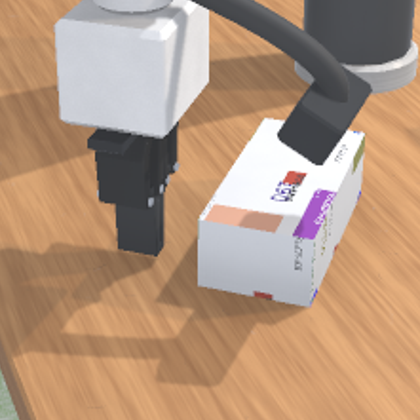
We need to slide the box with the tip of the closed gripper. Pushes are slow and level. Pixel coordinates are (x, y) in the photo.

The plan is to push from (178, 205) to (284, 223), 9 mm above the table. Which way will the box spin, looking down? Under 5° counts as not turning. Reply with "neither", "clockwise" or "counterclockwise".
neither
